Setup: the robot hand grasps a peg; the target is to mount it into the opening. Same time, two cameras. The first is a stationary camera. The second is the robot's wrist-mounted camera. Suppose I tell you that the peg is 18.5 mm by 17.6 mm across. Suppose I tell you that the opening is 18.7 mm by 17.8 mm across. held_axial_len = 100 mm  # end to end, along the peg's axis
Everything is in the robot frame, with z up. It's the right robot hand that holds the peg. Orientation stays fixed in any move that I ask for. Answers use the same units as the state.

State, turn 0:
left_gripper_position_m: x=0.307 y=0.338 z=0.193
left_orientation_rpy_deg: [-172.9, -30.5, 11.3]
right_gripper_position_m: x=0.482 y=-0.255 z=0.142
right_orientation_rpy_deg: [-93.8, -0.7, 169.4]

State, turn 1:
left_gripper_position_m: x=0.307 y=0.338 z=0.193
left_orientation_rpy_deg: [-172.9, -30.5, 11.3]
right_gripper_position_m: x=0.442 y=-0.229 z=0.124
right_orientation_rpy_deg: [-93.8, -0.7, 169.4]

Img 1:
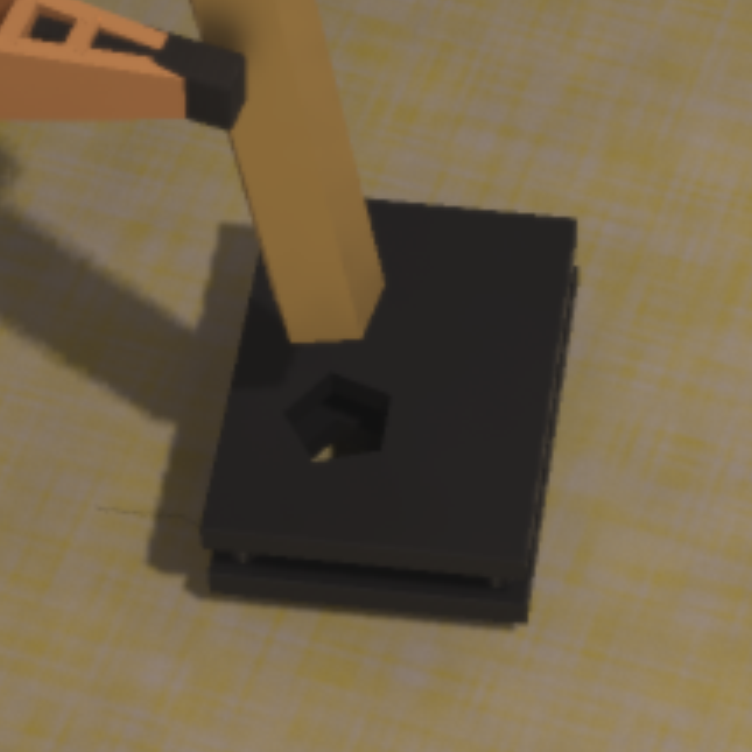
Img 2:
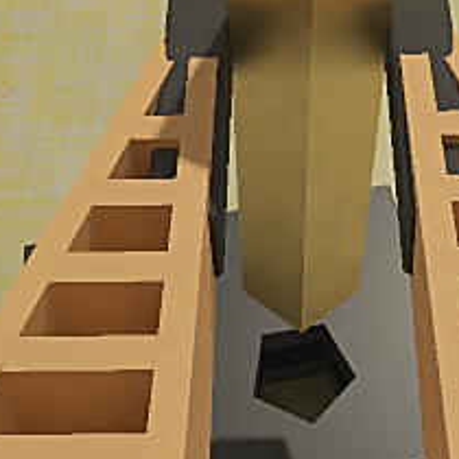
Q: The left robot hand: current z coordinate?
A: 0.193
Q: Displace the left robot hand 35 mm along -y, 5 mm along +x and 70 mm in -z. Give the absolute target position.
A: x=0.312 y=0.303 z=0.123
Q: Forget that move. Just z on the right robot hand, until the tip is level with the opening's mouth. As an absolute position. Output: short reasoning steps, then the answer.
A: Now at x=0.442 y=-0.229 z=0.124
Move by x=0.000 y=0.000 z=-0.032
x: 0.442 + 0.000 = 0.442
y: -0.229 + 0.000 = -0.229
z: 0.124 - 0.032 = 0.092
Answer: x=0.442 y=-0.229 z=0.092
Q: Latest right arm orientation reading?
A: [-93.8, -0.7, 169.4]
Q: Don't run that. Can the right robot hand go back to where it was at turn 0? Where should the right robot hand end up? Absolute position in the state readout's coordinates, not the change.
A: x=0.482 y=-0.255 z=0.142
